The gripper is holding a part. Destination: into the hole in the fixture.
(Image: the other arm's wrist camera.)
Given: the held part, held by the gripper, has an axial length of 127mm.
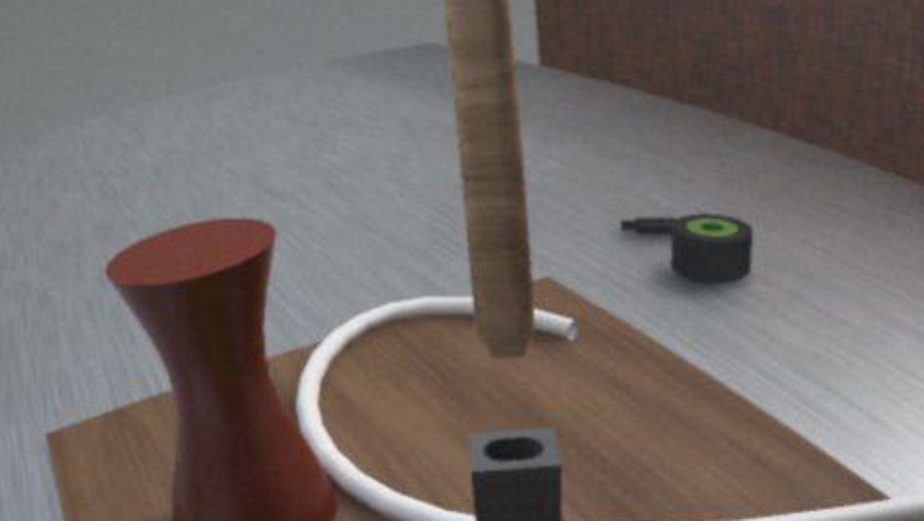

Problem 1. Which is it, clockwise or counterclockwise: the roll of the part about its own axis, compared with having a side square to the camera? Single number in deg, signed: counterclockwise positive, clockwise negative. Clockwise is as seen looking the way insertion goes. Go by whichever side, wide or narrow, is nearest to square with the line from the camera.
-11

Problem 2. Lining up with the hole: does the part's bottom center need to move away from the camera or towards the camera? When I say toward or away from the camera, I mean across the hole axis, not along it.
Away

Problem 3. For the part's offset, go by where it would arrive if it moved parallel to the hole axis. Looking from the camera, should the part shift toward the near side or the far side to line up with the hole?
Far side

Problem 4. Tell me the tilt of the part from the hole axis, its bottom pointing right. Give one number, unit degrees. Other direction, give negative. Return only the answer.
0

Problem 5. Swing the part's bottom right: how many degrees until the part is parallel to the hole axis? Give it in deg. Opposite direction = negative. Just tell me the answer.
0

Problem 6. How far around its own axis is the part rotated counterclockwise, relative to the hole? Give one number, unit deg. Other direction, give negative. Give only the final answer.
-13

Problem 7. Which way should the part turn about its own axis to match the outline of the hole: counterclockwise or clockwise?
Counterclockwise

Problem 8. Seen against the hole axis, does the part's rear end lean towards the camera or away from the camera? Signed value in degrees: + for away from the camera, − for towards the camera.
8

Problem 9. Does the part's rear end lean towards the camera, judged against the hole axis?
No

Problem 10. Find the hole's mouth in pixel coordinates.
[513, 449]

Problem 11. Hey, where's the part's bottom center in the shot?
[507, 354]

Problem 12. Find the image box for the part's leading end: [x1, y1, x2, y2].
[489, 350, 524, 358]

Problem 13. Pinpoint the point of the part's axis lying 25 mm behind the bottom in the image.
[494, 195]

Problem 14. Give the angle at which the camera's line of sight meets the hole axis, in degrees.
57

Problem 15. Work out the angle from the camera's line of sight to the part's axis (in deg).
71

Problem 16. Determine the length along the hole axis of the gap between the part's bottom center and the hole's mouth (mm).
20

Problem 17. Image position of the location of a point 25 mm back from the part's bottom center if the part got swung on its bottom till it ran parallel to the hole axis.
[496, 201]

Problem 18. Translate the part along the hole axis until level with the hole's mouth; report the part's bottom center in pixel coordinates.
[513, 462]
